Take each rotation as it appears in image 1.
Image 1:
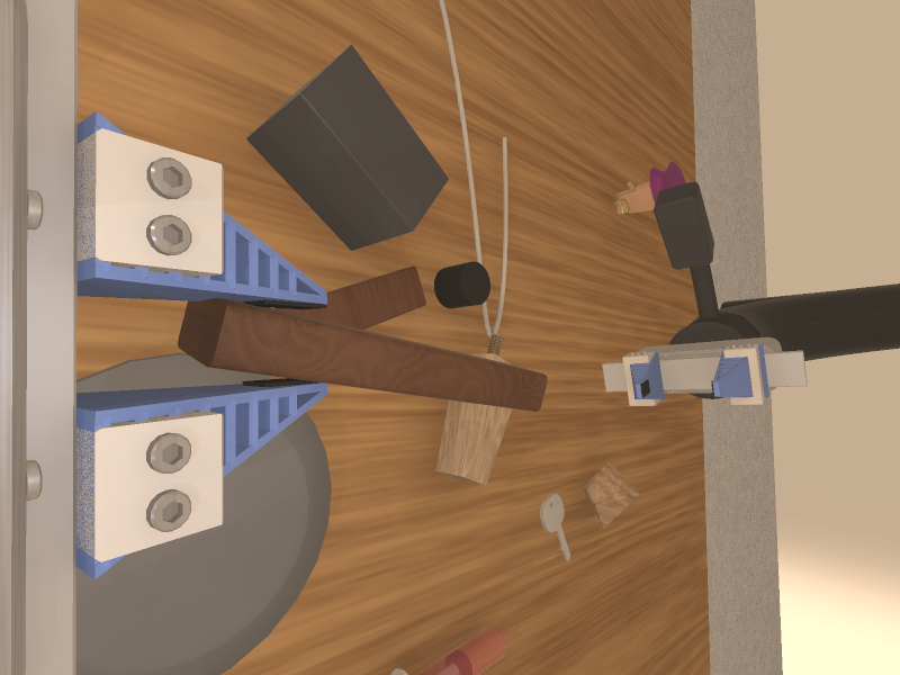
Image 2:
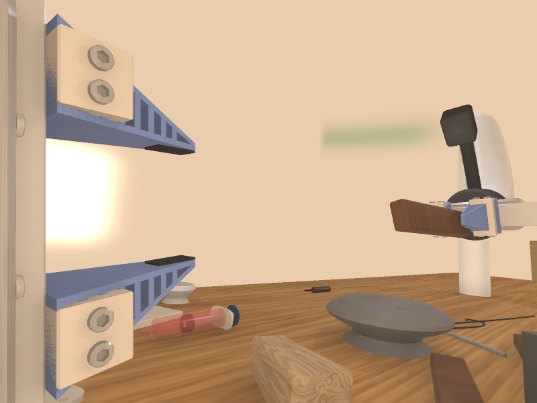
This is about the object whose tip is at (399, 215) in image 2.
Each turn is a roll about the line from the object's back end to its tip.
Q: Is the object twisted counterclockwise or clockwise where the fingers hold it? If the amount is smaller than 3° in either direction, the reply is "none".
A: clockwise
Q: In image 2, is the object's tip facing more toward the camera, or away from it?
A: toward
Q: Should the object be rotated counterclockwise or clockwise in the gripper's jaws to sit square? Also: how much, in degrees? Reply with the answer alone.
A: counterclockwise, 10°
